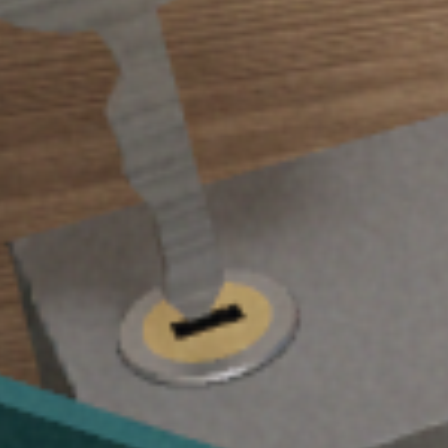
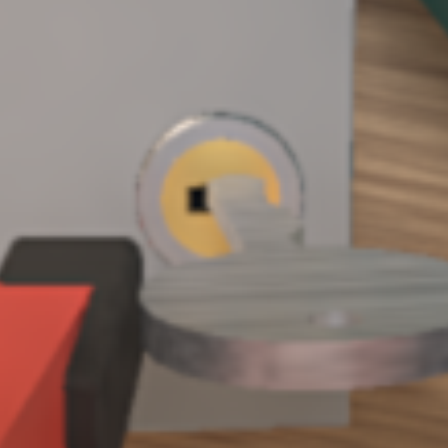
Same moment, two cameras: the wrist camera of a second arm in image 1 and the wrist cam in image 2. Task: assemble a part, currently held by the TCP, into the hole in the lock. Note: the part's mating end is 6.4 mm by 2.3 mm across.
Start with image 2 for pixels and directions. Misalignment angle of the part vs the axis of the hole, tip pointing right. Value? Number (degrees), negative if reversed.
-3

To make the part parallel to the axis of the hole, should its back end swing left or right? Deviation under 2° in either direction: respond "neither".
left
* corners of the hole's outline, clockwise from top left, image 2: (187, 185), (254, 184), (254, 212), (187, 213)
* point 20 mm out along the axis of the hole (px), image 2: (236, 244)

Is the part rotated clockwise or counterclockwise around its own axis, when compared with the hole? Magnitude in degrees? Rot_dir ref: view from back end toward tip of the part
counterclockwise, 1°
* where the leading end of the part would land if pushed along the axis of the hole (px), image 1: (200, 336)
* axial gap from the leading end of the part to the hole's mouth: 3.1 mm
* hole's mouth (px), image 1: (207, 321)
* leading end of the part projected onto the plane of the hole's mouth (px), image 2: (233, 179)

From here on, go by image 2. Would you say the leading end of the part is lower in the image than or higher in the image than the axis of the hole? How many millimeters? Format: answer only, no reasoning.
higher, 2.0 mm

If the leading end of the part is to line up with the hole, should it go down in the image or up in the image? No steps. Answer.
down
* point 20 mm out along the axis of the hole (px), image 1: (174, 150)
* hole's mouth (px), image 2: (220, 199)
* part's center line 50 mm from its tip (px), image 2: (324, 323)
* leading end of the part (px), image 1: (195, 311)
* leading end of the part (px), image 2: (235, 185)
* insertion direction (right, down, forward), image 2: [-0.12, -0.12, 0.98]
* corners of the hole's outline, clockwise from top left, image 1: (168, 324), (237, 303), (246, 318), (176, 340)

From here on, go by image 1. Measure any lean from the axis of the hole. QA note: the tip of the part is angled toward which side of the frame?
Right

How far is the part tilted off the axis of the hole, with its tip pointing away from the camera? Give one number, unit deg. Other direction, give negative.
0
